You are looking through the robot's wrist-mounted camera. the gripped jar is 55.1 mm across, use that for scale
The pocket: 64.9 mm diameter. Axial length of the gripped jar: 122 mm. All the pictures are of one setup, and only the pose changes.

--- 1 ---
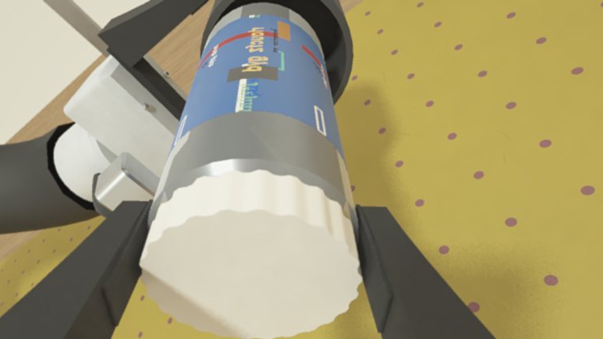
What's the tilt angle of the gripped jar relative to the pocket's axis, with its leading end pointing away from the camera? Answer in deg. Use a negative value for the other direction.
0
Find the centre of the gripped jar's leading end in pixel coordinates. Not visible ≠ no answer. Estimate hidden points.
(263, 68)
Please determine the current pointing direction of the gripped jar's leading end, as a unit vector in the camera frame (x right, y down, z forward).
[0.02, -0.73, 0.68]
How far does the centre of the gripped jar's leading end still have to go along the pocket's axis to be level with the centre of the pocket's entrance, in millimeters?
3.4 mm

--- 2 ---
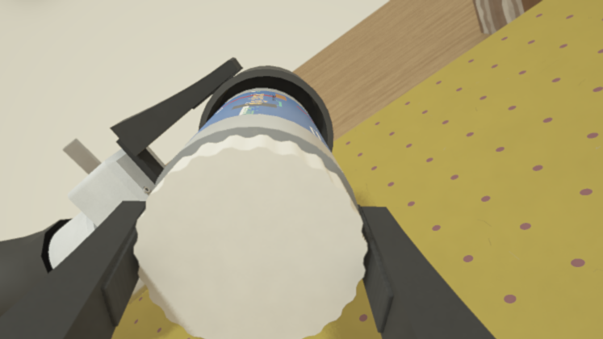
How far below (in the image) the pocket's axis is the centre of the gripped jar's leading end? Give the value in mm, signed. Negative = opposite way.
0.4
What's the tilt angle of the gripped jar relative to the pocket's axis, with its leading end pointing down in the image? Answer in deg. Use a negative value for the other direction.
0
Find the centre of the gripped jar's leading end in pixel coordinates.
(262, 144)
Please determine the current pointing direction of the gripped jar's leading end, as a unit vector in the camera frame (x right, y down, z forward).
[0.01, -0.43, 0.90]
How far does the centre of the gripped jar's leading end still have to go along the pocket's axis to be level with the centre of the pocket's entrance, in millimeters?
Can't tell exactly when looking along the axis: probably 0 to 5 mm. A side view would settle it.

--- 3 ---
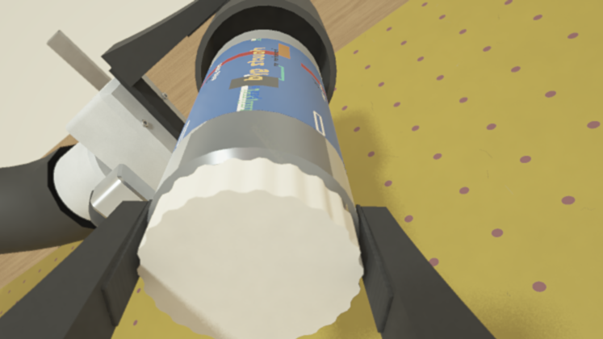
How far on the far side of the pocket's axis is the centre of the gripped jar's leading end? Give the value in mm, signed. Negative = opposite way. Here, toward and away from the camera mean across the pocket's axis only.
1.9
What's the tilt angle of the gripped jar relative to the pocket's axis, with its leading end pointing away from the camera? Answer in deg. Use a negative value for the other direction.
0
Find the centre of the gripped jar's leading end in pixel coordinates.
(264, 92)
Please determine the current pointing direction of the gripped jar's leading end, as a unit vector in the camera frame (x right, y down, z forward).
[0.02, -0.65, 0.76]
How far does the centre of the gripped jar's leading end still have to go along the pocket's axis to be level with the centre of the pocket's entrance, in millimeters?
11.9 mm

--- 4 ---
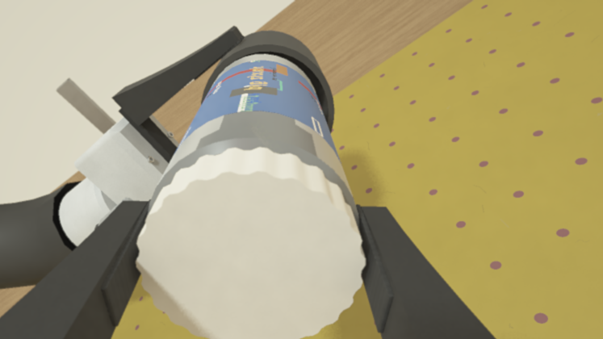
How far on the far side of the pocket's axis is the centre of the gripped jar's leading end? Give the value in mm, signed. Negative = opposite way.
-5.6
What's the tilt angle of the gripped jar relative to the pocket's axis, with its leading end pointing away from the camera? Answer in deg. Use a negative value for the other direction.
0
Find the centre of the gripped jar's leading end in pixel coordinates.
(262, 113)
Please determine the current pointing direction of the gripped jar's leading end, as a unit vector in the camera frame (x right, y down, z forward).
[0.01, -0.57, 0.82]
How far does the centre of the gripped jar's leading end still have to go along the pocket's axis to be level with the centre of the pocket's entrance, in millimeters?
11.1 mm

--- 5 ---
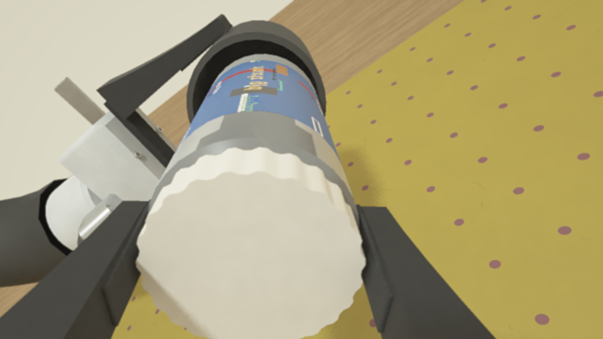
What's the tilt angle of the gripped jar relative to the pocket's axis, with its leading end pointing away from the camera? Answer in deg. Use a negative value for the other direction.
0
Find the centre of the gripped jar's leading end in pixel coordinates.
(262, 113)
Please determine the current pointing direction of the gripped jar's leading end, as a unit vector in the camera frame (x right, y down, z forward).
[0.01, -0.57, 0.82]
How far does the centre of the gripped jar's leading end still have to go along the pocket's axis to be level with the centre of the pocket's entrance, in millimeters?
4.8 mm

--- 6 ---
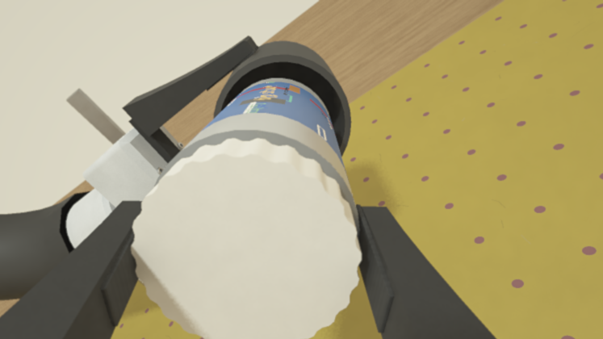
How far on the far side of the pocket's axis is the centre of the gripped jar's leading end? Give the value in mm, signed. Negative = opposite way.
2.0
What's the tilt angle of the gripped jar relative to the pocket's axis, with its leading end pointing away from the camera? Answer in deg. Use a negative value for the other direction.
5
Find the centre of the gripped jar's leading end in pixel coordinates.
(277, 135)
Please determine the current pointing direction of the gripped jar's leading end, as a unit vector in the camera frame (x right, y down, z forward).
[0.09, -0.47, 0.88]
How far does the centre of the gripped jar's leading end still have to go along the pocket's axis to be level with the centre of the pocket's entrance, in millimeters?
2.7 mm

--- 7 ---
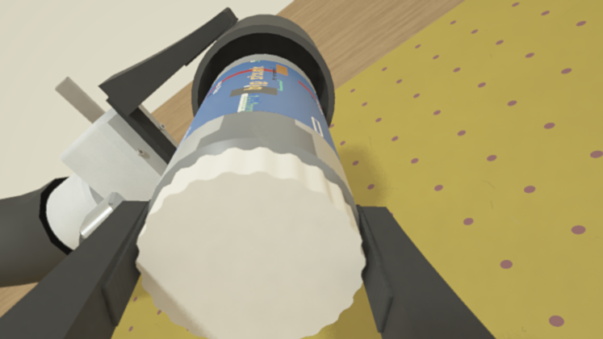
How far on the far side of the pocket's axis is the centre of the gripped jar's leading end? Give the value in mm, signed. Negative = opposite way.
3.6
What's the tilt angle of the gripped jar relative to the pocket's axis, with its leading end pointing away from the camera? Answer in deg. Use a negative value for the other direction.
0
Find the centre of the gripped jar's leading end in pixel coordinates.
(262, 113)
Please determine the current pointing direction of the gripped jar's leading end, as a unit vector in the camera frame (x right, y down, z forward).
[0.01, -0.57, 0.82]
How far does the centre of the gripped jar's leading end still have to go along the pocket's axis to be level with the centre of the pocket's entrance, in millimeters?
0.8 mm

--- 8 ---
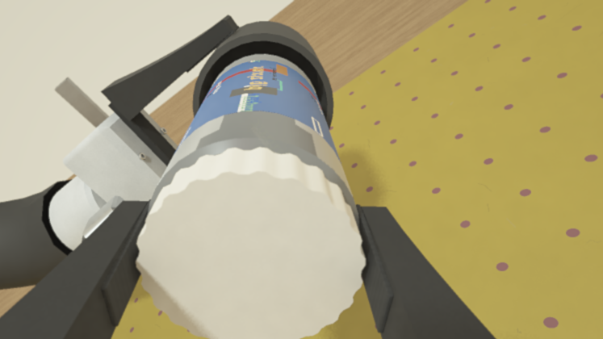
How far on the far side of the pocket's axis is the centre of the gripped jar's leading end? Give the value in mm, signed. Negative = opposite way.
0.0
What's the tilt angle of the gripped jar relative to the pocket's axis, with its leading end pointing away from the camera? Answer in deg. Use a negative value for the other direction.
0
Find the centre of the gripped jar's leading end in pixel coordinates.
(262, 113)
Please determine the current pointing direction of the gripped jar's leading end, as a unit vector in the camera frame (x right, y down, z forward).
[0.01, -0.57, 0.82]
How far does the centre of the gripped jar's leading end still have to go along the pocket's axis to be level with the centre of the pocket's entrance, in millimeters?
2.8 mm
